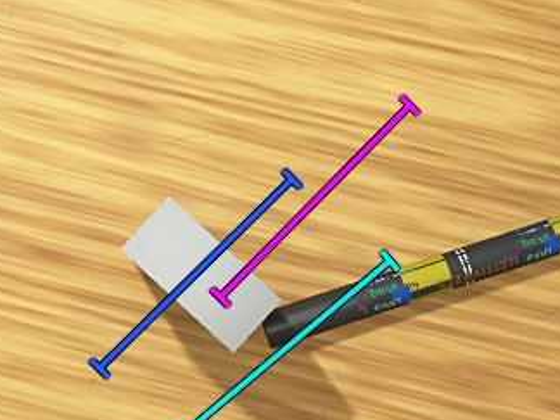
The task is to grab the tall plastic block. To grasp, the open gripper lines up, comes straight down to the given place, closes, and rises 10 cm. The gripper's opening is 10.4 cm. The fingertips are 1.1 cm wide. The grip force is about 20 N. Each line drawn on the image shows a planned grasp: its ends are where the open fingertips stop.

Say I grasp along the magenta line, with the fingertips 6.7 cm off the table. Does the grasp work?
No
